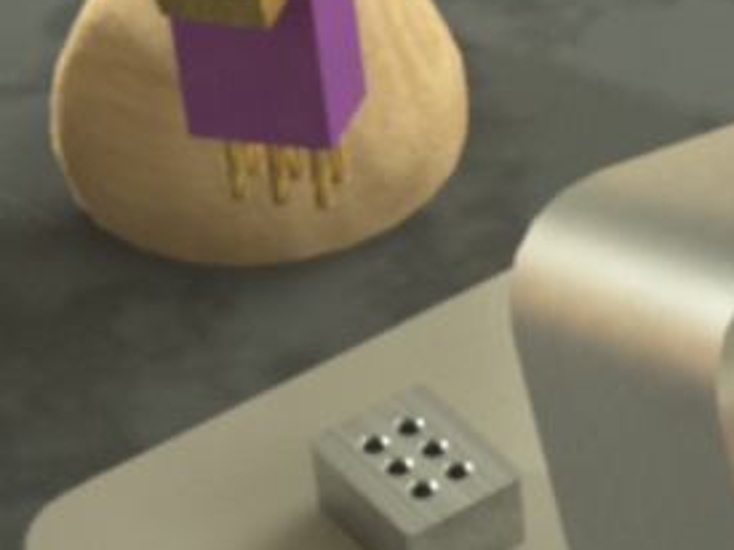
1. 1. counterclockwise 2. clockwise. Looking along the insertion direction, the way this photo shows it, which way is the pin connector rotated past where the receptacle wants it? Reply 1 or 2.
1

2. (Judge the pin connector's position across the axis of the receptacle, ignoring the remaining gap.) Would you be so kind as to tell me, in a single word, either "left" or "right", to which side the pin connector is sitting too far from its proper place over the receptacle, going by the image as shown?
left

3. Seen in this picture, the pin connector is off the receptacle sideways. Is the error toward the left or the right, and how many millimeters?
Toward the left, 7.4 mm

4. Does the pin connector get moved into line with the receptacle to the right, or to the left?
right

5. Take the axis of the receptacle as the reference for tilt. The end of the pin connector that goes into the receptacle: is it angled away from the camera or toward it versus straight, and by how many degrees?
Toward the camera, 5°

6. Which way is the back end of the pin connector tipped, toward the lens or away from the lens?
Away from the lens

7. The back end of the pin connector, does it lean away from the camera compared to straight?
Yes
